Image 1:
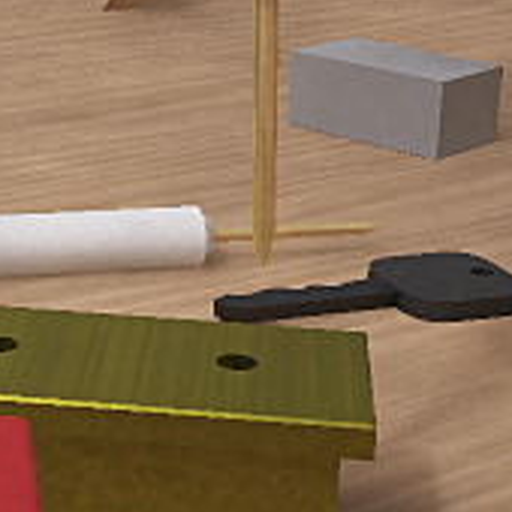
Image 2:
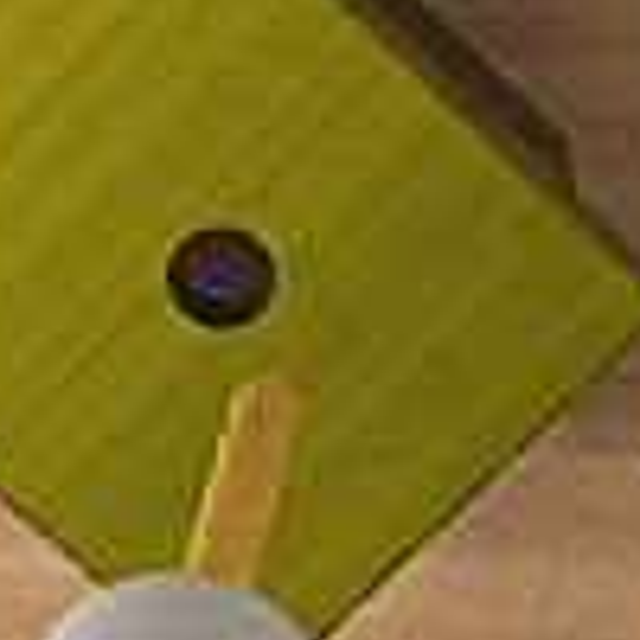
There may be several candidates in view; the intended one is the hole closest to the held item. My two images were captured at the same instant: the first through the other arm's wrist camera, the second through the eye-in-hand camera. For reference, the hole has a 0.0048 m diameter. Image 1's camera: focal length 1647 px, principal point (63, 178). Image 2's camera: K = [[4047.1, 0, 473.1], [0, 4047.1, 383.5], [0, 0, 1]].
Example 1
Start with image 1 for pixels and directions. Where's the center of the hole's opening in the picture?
(236, 362)

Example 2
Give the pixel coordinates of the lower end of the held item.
(263, 267)

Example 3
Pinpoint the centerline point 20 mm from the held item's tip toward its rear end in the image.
(265, 98)

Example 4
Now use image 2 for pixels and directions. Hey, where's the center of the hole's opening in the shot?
(221, 277)

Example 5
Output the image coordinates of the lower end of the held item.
(274, 374)

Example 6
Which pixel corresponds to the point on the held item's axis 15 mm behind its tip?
(238, 503)

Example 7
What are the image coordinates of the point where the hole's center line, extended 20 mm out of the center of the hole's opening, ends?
(197, 435)

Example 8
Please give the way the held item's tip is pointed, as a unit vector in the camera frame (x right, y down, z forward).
[0.04, -0.33, 0.94]

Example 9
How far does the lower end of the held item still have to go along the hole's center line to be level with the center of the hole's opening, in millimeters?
11.3 mm

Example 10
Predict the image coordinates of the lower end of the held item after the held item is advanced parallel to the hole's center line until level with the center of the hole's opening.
(283, 289)

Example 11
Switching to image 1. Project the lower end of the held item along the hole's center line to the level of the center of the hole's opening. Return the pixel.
(257, 358)

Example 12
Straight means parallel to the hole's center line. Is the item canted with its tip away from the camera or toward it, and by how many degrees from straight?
Tip away from the camera, 2°

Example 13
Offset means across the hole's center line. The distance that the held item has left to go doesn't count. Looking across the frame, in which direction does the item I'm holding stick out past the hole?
To the right.

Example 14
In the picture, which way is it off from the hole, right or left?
right
